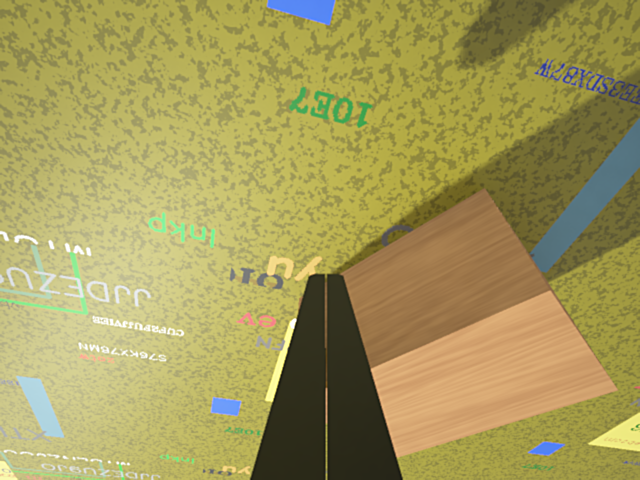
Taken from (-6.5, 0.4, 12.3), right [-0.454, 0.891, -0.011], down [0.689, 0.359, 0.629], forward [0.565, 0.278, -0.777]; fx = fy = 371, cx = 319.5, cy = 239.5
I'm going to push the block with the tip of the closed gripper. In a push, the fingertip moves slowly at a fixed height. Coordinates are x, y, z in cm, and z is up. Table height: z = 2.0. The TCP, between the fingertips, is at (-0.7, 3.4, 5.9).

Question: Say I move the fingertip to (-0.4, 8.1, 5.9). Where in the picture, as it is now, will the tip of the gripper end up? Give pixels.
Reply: (469, 343)

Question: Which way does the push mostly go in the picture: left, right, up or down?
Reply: right

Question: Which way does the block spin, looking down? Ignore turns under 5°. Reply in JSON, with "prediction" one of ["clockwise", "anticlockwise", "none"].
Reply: {"prediction": "clockwise"}
